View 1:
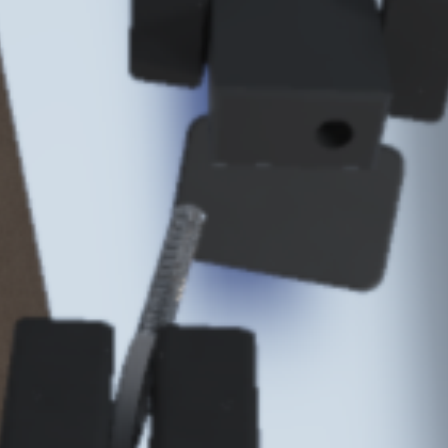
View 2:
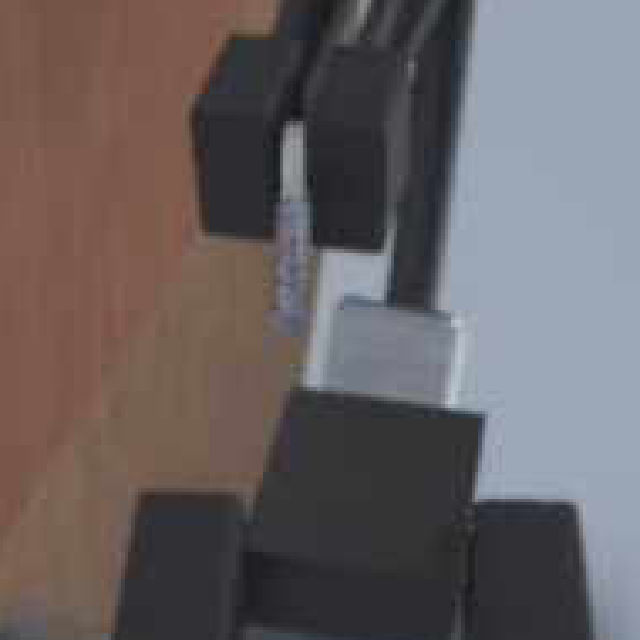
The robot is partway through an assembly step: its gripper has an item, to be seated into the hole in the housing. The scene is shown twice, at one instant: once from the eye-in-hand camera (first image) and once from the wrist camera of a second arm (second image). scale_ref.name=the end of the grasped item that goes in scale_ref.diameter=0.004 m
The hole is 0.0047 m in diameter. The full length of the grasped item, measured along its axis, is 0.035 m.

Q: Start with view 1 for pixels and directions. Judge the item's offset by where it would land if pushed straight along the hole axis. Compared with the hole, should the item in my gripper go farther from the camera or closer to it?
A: It should go closer to the camera.
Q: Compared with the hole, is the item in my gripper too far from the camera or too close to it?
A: It's too far from the camera.
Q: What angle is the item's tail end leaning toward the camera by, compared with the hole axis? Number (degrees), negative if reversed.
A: 1
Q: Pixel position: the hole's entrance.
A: [334, 134]
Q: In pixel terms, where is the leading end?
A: [188, 215]
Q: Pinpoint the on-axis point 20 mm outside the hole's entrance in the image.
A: [347, 252]
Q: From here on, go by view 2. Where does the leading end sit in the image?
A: [288, 324]
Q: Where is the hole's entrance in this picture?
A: [427, 440]
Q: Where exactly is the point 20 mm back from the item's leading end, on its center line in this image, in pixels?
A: [293, 216]
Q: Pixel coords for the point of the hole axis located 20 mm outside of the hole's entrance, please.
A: [452, 321]
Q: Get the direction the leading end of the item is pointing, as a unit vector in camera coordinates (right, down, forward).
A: [0.01, 0.71, -0.70]
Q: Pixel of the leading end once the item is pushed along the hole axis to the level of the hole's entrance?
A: [271, 374]
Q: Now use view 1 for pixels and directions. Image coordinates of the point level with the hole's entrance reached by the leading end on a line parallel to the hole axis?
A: [189, 169]
